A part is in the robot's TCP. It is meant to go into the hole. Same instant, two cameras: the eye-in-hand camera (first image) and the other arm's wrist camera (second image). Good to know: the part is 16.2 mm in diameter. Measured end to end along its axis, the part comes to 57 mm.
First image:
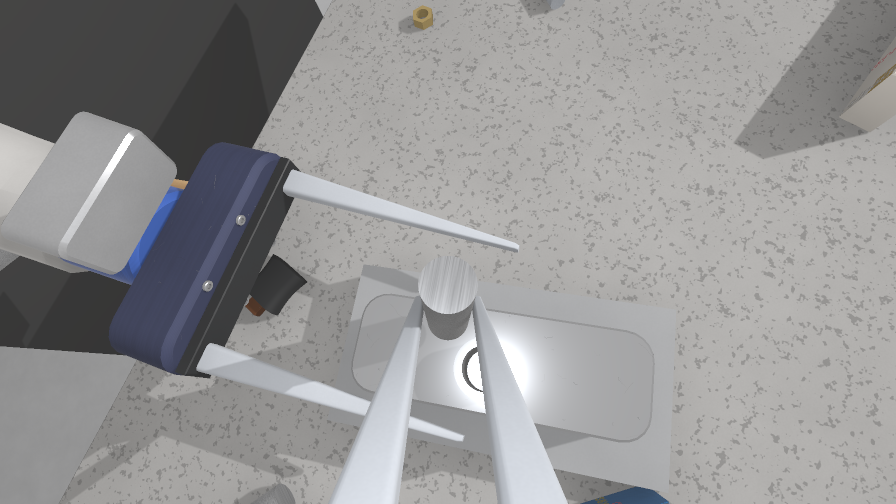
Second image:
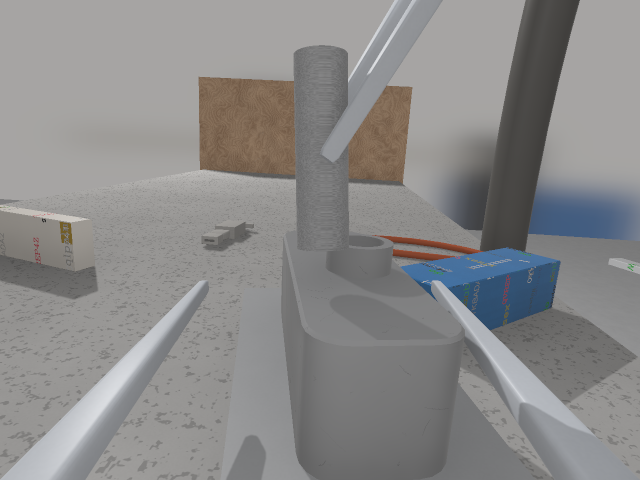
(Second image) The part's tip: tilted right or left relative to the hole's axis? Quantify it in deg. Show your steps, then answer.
Tip at (322, 247)
50 mm back along its center line: (320, 81)
If it were straight, that would be at (332, 77)
The difference has a component of 12.8 px left
At about 3.43 px/mm, that's 12.8 / 3.43 = 3.7 mm
Its tail end leans asin(3.7 / 50) = 4° that way, so its tip points right
Answer: 4° right
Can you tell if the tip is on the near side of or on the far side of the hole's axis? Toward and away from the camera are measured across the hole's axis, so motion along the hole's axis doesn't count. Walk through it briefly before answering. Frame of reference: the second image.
Tip at (322, 247), hole at (360, 240)
Gap along the axis ≈ 1.6 mm
Pushed straight in, it lands at (322, 252)
Its miss has a component of 14.3 px to the near side
Scale that way ≈ 0.72 px/mm
Offset = 14.3 / 0.72 = 19.9 mm
Answer: near side
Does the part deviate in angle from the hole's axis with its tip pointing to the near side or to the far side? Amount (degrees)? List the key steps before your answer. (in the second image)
If it were straight, the part would be seen about 76° from end-on
It's seen about 82° from end-on
Its tail end leans 82 - 76 = 6° to the far side, so its tip points to the near side
Answer: 6° to the near side
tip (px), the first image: (447, 319)
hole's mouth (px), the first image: (484, 368)
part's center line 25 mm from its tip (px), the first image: (447, 307)
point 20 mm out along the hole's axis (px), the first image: (481, 366)
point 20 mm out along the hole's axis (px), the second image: (364, 184)
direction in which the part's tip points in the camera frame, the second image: [0.01, 0.99, 0.11]
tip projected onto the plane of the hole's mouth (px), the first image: (448, 320)
